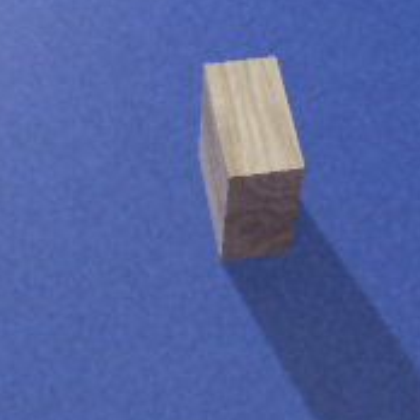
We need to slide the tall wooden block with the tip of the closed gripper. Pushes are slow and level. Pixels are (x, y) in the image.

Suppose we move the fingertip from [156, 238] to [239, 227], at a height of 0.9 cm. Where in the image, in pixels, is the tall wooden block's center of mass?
[247, 161]

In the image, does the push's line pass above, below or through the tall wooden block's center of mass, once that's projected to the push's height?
Below it

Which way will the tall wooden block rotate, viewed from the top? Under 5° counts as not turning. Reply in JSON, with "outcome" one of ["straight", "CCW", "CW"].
{"outcome": "CCW"}
